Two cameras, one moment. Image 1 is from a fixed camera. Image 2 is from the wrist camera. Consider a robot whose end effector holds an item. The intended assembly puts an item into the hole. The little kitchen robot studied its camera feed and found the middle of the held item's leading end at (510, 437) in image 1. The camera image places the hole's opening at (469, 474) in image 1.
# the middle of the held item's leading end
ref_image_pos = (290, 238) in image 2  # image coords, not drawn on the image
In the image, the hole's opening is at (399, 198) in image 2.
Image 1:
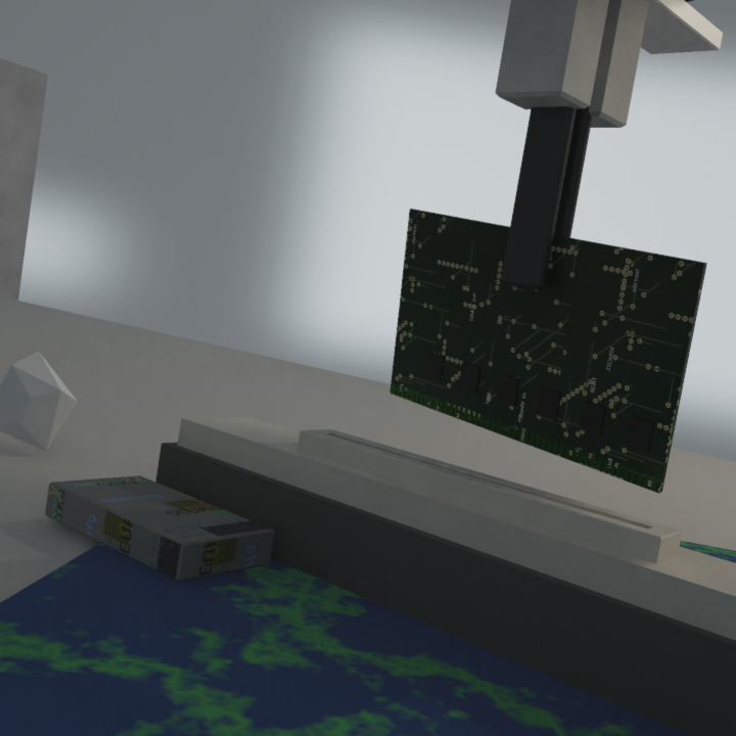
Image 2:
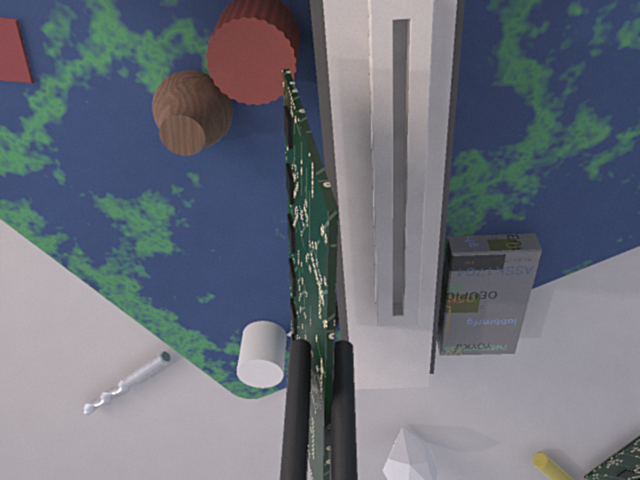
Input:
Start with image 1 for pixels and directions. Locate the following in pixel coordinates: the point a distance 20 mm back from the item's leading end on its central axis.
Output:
(519, 372)

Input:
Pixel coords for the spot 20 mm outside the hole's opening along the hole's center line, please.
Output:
(483, 400)

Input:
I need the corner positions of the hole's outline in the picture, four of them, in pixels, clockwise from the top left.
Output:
(326, 433), (334, 433), (650, 526), (645, 527)

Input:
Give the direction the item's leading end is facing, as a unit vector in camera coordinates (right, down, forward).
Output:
[-0.09, 0.96, 0.27]

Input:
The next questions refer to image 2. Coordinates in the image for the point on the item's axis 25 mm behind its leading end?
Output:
(303, 298)

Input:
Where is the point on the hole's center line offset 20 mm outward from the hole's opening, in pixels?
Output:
(406, 245)

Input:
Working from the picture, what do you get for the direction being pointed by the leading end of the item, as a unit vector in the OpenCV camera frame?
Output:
[-0.16, -0.58, 0.80]

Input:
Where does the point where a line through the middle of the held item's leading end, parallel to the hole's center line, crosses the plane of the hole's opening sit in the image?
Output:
(292, 221)

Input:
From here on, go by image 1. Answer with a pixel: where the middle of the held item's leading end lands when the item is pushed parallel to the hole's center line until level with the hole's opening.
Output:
(505, 462)

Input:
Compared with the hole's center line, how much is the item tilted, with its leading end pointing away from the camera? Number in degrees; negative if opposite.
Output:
11

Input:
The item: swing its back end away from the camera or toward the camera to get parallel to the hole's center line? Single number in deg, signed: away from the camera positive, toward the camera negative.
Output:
11

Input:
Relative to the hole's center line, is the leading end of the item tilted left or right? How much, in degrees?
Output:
2° right

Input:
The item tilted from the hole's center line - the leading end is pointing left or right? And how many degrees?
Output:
2° right

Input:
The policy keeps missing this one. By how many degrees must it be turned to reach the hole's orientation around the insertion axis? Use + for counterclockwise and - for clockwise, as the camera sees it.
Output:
5°

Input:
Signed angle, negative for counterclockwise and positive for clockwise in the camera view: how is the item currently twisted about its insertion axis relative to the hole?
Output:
5°

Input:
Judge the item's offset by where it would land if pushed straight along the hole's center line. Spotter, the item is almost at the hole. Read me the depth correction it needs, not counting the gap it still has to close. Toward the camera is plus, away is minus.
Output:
+30.0 mm

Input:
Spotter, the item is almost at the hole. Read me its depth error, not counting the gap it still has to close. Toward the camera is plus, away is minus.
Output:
-30.0 mm

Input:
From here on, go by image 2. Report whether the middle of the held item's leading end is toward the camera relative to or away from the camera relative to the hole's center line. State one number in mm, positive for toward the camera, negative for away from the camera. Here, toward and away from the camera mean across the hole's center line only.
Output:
-7.2

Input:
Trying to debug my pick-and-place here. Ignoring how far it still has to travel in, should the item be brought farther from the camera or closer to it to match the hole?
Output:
Closer
